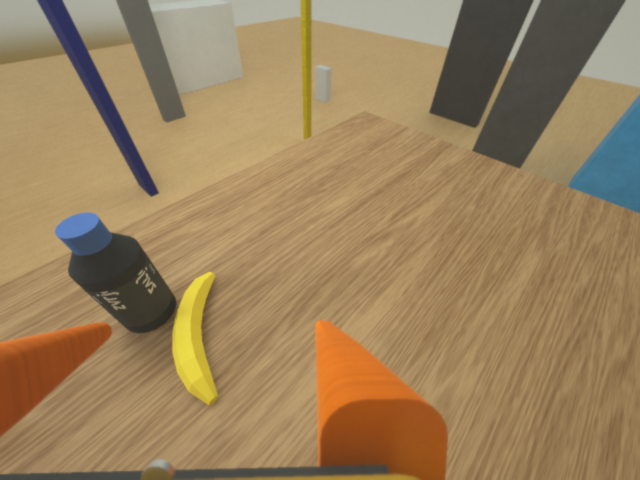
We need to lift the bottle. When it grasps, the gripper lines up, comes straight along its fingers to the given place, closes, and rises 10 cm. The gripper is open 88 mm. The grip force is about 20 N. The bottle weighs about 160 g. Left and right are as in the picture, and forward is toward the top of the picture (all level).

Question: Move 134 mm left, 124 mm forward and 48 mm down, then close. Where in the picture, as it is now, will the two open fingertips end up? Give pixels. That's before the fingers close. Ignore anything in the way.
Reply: [57, 215] and [162, 216]

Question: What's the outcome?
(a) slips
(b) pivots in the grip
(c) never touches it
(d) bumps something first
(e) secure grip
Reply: e
